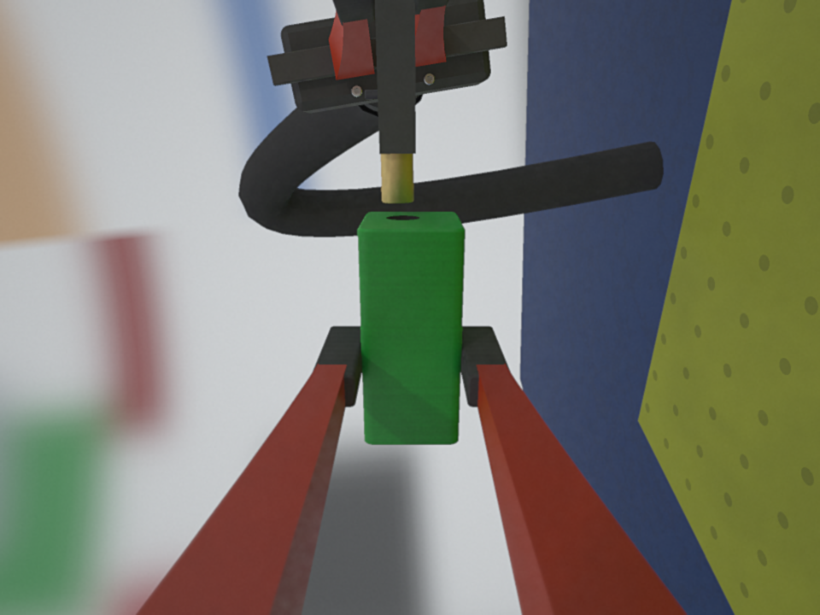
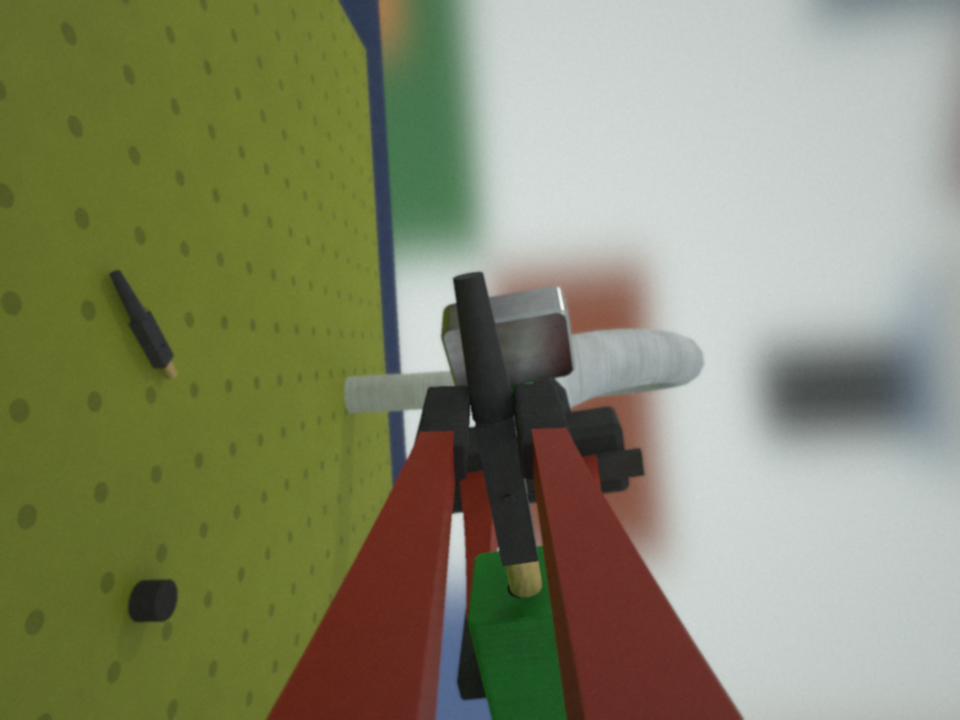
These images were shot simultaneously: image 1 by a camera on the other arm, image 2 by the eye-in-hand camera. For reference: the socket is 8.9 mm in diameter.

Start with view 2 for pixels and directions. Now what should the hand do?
Move the held fitting 1 mm left and 5 mm away from the camera. Then slide it straight in.
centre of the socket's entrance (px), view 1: [403, 217]
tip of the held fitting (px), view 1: [397, 201]
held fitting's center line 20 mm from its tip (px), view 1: [396, 121]
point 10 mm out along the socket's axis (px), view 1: [402, 178]
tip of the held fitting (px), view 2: [526, 587]
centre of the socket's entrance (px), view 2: [523, 586]
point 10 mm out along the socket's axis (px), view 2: [516, 556]
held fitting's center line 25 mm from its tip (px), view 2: [510, 505]
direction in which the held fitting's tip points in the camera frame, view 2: [0.18, 0.93, 0.31]
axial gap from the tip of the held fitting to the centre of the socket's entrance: 4 mm
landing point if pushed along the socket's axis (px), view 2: [528, 598]
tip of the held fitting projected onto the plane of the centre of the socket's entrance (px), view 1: [398, 215]
